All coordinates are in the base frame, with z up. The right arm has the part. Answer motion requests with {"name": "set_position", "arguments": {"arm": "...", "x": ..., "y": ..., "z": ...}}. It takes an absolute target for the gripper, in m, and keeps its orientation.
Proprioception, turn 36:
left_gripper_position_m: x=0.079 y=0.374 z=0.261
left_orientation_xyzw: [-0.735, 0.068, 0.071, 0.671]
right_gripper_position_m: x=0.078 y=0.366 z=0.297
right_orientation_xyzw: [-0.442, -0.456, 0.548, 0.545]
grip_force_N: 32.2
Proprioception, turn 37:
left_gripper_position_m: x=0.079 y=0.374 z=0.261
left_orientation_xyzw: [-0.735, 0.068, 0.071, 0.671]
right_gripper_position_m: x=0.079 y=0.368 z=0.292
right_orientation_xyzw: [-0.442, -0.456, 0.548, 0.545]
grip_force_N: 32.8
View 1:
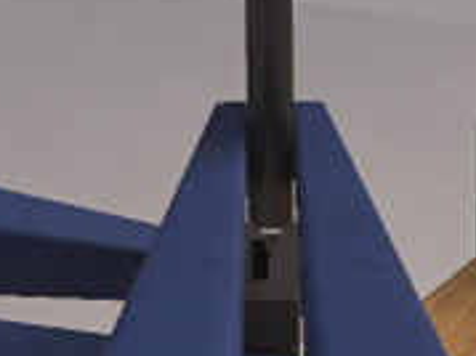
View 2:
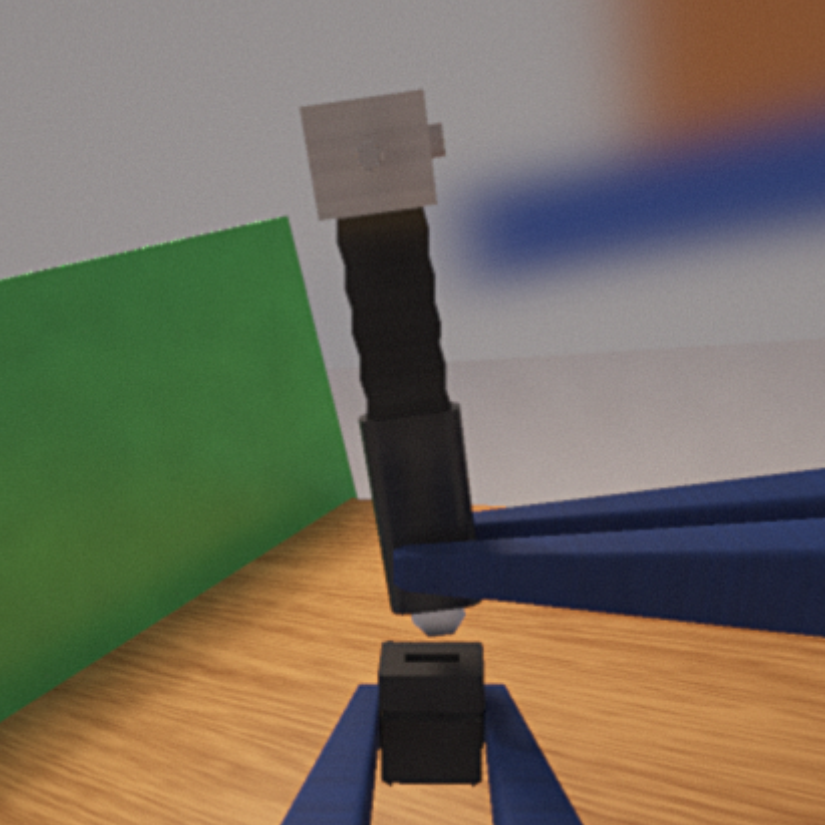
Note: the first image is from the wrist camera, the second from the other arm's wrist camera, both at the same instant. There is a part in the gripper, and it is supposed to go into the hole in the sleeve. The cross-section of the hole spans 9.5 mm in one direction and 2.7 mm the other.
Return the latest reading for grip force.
32.8 N

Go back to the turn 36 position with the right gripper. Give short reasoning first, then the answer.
Now at x=0.079 y=0.368 z=0.292
Move by x=-0.001 y=-0.002 z=0.005
x: 0.079 - 0.001 = 0.078
y: 0.368 - 0.002 = 0.366
z: 0.292 + 0.005 = 0.297
=> {"name": "set_position", "arguments": {"arm": "right", "x": 0.078, "y": 0.366, "z": 0.297}}
